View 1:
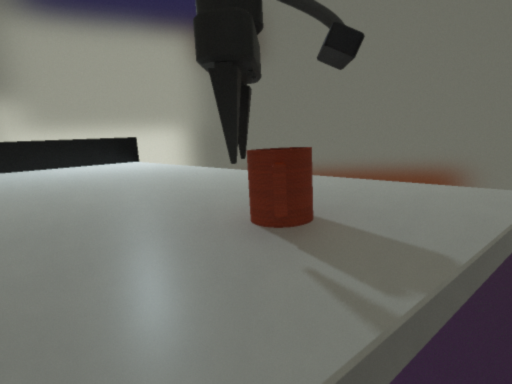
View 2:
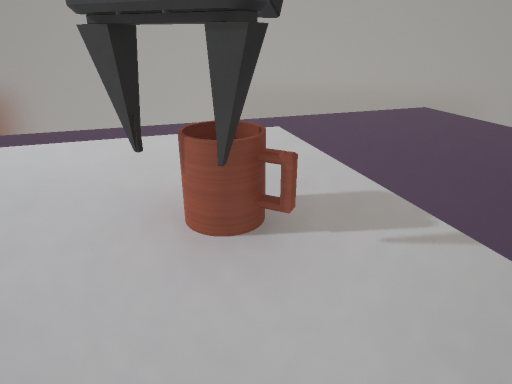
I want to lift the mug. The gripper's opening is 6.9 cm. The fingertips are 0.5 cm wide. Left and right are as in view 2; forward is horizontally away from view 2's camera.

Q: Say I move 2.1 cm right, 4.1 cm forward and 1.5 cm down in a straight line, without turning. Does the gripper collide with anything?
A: Yes
